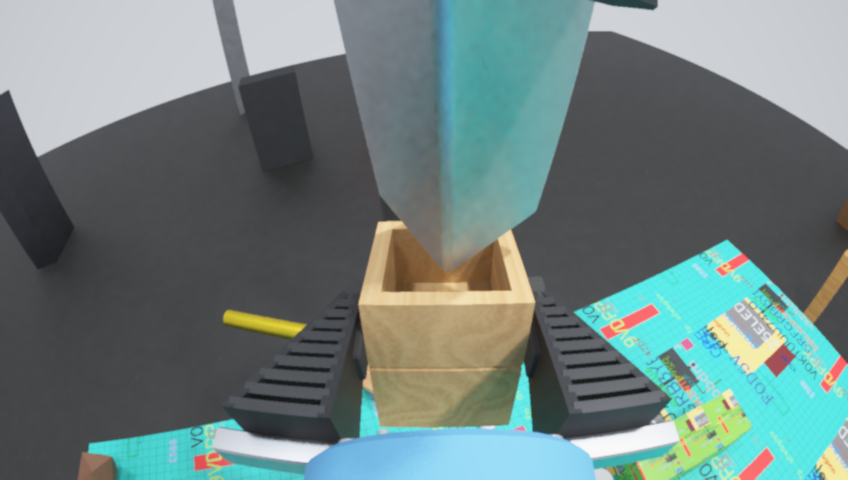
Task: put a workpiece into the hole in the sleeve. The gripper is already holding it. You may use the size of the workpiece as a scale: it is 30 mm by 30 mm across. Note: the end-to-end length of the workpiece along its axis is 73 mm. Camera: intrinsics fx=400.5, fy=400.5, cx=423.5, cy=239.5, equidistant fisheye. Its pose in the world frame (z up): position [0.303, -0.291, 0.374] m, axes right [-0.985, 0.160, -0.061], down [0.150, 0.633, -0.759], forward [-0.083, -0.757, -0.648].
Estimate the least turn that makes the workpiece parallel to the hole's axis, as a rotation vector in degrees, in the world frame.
[30, -7, 1]
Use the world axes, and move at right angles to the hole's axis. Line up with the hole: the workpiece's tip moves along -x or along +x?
+x
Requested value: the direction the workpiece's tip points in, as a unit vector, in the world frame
[-0.05, -0.35, -0.94]
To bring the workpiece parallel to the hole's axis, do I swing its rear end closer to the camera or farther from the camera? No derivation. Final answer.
farther
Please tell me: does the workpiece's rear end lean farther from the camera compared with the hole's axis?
no
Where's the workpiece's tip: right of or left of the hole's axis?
right
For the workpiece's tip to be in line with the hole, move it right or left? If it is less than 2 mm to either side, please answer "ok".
left
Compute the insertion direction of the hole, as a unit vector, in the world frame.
[0.07, 0.17, -0.98]
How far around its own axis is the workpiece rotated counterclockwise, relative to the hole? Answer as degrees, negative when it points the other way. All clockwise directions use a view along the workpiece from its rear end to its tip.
36
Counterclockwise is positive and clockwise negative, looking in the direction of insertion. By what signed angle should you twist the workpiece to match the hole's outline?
-36°
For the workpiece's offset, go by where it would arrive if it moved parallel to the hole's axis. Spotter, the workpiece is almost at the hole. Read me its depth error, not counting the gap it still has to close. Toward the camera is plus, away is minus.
-4 mm
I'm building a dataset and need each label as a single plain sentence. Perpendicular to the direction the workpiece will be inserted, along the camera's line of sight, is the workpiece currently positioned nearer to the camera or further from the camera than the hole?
It is positioned further from the camera.
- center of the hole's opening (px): (445, 256)
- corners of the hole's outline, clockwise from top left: (392, 228), (495, 227), (512, 290), (380, 292)
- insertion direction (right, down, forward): [0.02, 0.86, 0.50]
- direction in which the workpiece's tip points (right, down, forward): [0.05, 0.48, 0.87]
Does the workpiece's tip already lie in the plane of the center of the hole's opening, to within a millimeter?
no
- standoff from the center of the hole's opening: 15 mm
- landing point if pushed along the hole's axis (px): (456, 248)
